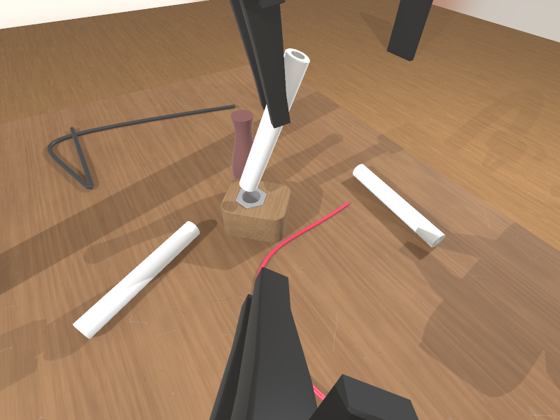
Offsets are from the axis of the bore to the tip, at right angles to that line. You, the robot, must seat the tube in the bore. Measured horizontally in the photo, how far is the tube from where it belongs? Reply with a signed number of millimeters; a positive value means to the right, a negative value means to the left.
-2.1 mm
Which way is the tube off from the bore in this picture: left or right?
left
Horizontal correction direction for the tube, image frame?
right
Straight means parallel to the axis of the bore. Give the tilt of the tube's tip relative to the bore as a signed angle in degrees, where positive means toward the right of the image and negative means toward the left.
-18°
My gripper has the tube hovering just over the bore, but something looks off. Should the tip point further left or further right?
Further right.
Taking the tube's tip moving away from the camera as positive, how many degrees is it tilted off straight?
3°
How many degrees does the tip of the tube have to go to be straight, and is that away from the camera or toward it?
3°, toward the camera
